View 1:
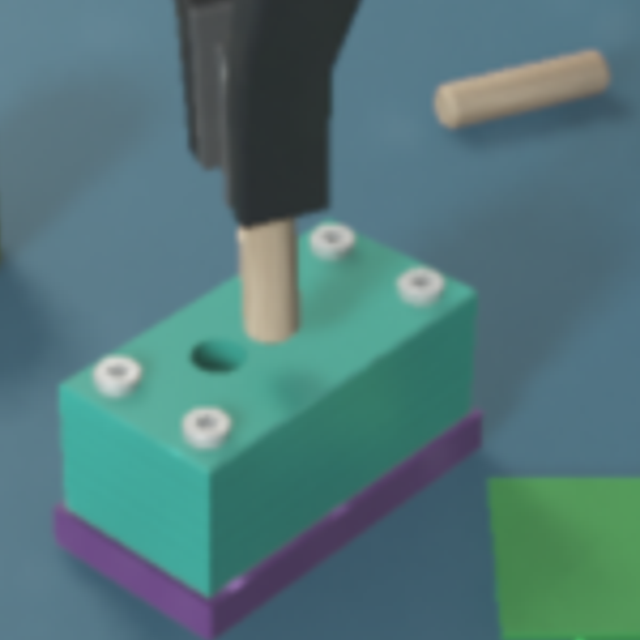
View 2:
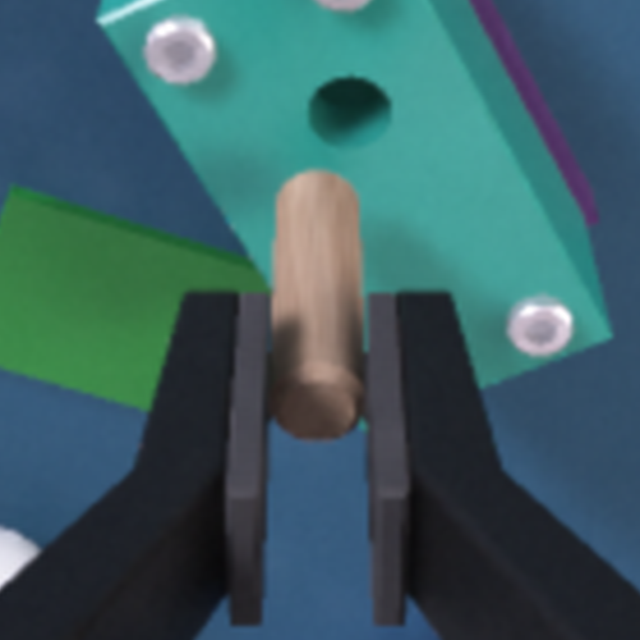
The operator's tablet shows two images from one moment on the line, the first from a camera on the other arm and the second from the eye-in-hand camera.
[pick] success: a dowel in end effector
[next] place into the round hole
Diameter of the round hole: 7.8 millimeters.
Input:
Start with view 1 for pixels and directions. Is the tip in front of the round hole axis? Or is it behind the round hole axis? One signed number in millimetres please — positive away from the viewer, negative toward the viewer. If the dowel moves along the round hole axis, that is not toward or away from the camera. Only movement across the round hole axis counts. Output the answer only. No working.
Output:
0

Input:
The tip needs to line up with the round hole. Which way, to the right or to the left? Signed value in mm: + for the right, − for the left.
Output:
-7
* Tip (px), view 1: (273, 330)
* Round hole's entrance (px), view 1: (218, 356)
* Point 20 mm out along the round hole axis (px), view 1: (217, 231)
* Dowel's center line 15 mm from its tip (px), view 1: (268, 236)
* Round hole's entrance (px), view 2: (349, 113)
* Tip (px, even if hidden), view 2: (317, 201)
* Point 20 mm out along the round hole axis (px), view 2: (352, 239)
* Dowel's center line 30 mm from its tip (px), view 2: (317, 408)
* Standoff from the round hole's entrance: 5 mm
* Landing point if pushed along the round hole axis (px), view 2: (317, 174)
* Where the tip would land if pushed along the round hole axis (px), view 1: (273, 358)

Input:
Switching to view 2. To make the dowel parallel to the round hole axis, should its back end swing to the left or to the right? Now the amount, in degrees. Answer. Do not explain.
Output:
0°
